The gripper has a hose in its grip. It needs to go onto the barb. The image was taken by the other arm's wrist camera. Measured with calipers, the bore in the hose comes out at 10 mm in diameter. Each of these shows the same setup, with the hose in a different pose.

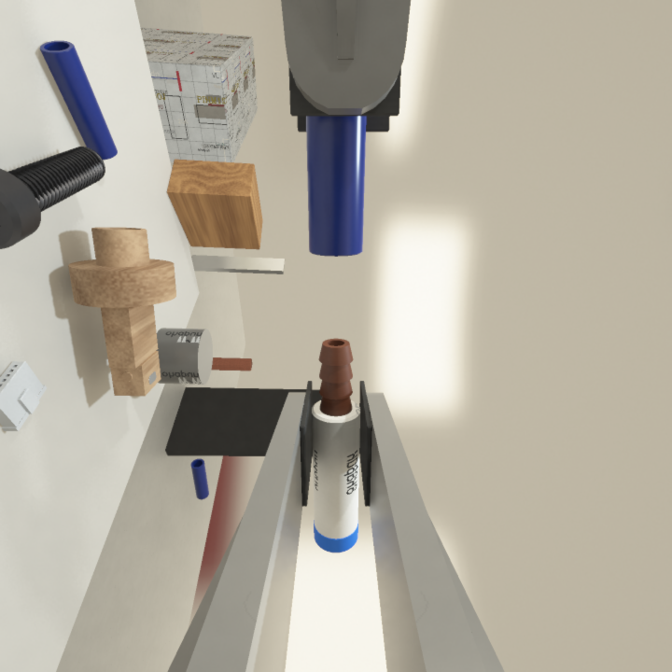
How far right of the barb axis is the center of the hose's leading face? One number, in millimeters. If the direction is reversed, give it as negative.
0.0

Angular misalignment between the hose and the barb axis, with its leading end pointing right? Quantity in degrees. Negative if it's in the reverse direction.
0

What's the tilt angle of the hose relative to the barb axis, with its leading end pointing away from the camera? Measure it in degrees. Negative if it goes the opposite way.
3

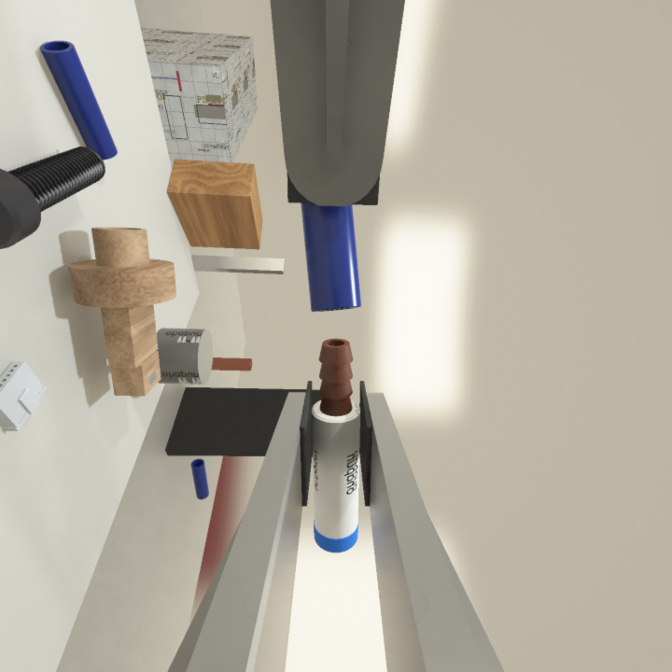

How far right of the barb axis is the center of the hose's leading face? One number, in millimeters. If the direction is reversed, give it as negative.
0.1

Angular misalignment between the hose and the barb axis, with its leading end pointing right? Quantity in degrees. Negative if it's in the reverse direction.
5

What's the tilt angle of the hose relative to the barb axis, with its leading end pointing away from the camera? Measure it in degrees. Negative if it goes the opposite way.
-17
